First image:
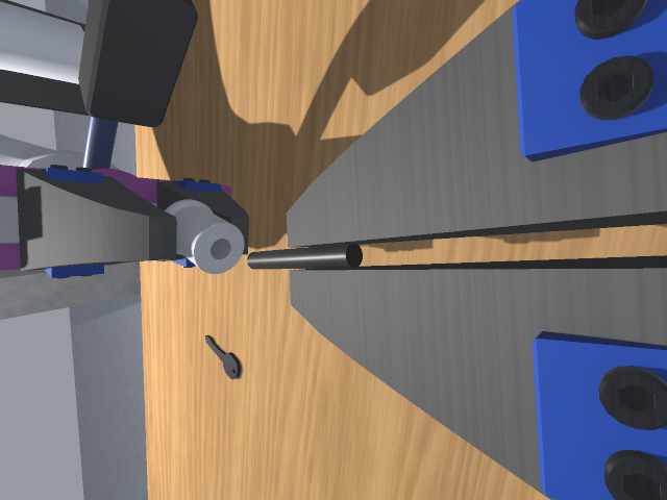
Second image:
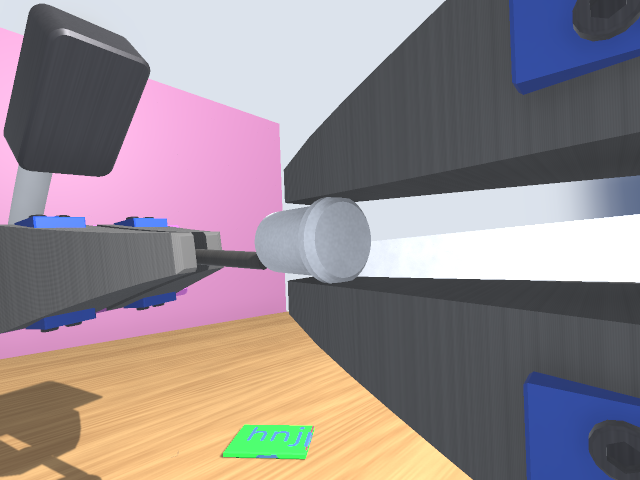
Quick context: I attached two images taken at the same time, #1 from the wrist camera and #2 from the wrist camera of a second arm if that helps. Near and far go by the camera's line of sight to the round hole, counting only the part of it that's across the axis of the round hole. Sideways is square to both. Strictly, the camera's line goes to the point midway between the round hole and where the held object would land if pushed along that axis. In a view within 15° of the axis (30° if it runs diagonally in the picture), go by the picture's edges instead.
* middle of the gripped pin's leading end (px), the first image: [254, 260]
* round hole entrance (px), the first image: [221, 249]
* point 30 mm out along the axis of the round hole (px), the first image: [277, 286]
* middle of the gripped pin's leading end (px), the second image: [264, 261]
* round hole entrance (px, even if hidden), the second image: [281, 242]
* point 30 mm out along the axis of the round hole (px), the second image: [235, 243]
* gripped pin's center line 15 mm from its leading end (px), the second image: [228, 258]
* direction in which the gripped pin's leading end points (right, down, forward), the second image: [0.87, 0.02, -0.49]
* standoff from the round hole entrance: 10.7 mm
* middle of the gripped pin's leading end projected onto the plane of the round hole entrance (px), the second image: [282, 261]
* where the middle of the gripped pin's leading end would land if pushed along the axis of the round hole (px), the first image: [236, 249]
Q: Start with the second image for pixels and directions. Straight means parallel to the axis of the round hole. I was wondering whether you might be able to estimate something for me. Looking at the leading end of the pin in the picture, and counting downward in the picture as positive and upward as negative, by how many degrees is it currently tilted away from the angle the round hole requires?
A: +2°
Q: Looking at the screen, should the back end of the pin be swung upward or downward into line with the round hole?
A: downward
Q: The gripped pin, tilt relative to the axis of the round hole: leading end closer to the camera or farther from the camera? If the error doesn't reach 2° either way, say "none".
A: farther
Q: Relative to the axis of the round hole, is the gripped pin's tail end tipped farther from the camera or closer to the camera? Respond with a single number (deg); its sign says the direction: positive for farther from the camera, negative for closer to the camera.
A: -22
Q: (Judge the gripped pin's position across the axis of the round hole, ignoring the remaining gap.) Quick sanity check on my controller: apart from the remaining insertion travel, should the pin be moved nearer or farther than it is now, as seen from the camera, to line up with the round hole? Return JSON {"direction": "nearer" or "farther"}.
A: {"direction": "nearer"}
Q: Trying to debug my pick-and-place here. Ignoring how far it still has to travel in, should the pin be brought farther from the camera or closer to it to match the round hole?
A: Closer
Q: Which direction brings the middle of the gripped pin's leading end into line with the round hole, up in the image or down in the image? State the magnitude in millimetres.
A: 5.6 mm up
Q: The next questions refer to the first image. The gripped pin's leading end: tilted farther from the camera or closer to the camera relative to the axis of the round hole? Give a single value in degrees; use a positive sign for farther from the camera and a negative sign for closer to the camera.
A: 15
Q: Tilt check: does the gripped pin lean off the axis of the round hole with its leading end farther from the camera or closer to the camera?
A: farther
